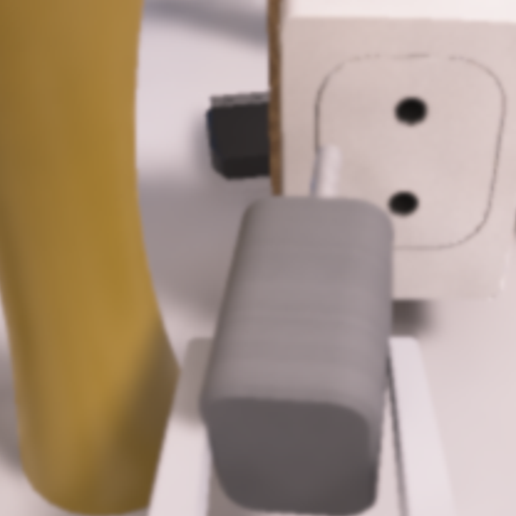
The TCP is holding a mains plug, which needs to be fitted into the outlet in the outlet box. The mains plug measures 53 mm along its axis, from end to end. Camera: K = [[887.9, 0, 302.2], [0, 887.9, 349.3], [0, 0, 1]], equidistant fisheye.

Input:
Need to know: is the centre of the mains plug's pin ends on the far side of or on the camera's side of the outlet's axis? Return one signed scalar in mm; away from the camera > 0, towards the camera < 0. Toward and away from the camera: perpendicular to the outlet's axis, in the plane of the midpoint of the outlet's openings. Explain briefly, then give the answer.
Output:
Tip at [331, 196], outlet at [407, 159]
Gap along the axis ≈ 5.0 mm
Pushed straight in, it lands at [330, 180]
Its miss has a component of 13.0 px away from the camera
Scale that way ≈ 4.8 px/mm
Offset = 13.0 / 4.8 = 2.7 mm
Final answer: 2.7
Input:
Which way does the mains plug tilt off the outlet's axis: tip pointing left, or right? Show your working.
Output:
Tip at [331, 196]
50 mm back along its center line: [294, 446]
If it were straight, that would be at [340, 420]
The difference has a component of 51.7 px left
At about 7.59 px/mm, that's 51.7 / 7.59 = 6.8 mm
Its tail end leans asin(6.8 / 50) = 8° that way, so its tip points right
Final answer: Right
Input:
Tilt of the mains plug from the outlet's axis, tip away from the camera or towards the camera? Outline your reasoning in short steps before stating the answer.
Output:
If it were straight, the mains plug would be seen about 35° from end-on
It's seen about 42° from end-on
Its tail end leans 42 - 35 = 7° away from the camera, so its tip points towards the camera
Final answer: Towards
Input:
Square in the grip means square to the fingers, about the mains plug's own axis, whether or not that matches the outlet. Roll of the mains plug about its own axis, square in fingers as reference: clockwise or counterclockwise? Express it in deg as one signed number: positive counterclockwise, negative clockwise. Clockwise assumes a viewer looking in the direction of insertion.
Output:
4
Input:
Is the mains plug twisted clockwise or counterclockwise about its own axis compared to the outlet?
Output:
Counterclockwise
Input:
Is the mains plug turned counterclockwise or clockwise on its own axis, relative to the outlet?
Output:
Counterclockwise
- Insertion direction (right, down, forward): [0.00, -0.70, 0.71]
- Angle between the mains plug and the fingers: 11°
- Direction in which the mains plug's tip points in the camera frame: [0.12, -0.78, 0.61]
